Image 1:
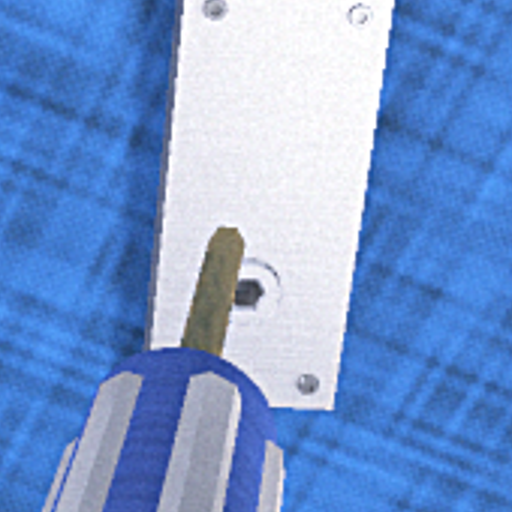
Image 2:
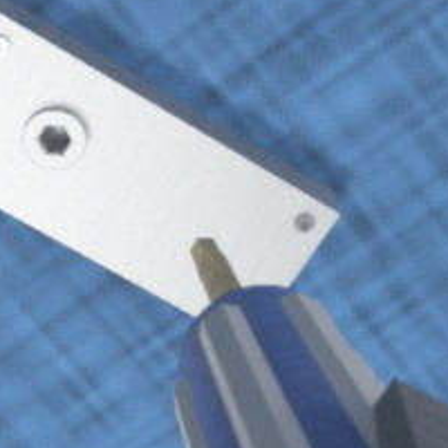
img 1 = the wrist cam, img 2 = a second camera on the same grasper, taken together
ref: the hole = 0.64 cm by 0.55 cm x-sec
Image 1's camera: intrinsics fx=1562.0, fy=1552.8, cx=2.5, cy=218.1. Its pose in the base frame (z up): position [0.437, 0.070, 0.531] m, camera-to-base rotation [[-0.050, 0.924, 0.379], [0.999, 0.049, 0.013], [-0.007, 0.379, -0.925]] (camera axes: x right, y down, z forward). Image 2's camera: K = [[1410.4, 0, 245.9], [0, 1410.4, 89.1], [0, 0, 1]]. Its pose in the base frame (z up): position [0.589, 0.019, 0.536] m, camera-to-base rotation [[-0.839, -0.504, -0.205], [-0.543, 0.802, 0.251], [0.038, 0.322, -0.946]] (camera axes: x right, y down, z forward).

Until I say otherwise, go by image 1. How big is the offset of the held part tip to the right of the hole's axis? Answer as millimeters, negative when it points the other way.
-0.2
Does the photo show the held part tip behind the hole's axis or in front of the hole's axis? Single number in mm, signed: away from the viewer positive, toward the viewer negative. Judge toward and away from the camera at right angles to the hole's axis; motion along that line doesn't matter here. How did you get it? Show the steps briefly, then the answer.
Image 1: tip at (227, 240), hole at (246, 295)
Image 2: tip at (204, 250), hole at (54, 140)
Let g be the gap along the axis, d the offset away from image 1's camera, and s the offset to the right in image 1
s ≈ -0.2 mm
In image 1 it looks -8.9 mm out along the axis: 0.44 g + 0.9 d = -8.9
In image 2 it looks 30.5 mm across the axis (right is positive): -1.0 d + 0.09 s = 30.5
Solving: g = 42.2 mm, d = -30.5 mm
=> -30.5
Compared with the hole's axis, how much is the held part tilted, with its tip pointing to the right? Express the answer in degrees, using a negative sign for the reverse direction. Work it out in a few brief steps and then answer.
Tip at (227, 240)
50 mm back along its center line: (191, 388)
If it were straight, that would be at (277, 396)
The difference has a component of 79.6 px to the left
At about 8.0 px/mm, that's 79.6 / 8.0 = 10.0 mm
Its tail end leans asin(10.0 / 50) = 12° that way, so its tip points to the right
=> 12
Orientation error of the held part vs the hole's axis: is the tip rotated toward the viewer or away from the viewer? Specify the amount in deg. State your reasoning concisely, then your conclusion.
Tip at (227, 240)
50 mm back along its center line: (191, 388)
If it were straight, that would be at (277, 396)
The difference has a component of 27.6 px toward the viewer
At about 6.96 px/mm, that's 27.6 / 6.96 = 4.0 mm
Its tail end leans asin(4.0 / 50) = 5° that way, so its tip points away from the viewer
=> Away, 5°
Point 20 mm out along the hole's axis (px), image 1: (262, 343)
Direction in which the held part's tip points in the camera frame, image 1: [0.22, -0.36, 0.91]
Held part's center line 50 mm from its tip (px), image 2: (247, 338)
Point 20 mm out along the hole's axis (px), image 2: (44, 178)
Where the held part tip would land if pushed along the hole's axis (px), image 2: (202, 163)
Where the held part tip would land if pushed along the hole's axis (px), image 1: (198, 150)
